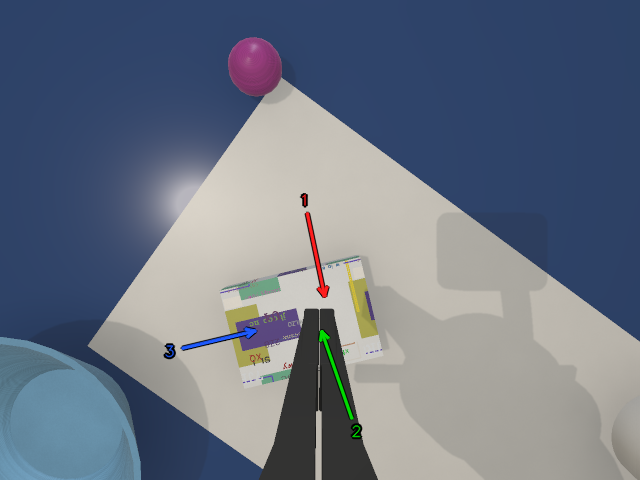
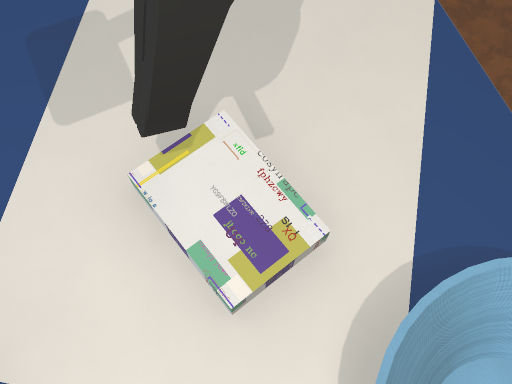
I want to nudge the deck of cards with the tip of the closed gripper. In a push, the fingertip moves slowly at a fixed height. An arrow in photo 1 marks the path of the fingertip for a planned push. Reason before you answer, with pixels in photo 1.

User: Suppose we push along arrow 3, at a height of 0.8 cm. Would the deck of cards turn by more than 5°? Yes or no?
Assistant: Center of mass: (302, 319)
Path: (182, 348) to (254, 331)
The line of the push goes through the center of mass.
That leaves almost no lever to turn it.
Answer: No
